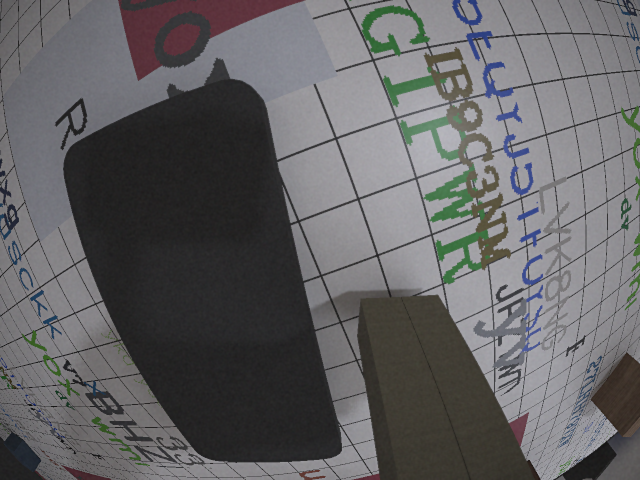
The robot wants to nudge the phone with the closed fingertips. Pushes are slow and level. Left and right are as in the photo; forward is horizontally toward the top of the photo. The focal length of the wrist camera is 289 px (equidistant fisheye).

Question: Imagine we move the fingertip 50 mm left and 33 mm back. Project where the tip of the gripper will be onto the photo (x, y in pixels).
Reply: [258, 384]

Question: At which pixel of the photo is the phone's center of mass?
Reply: [208, 337]

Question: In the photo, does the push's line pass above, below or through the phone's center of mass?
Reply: Below it

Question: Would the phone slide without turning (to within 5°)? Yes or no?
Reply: No

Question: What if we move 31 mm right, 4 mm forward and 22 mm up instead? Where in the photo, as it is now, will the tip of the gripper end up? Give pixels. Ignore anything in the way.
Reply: [508, 329]

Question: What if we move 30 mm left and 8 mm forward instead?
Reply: [306, 294]

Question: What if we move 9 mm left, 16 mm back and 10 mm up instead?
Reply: [370, 369]
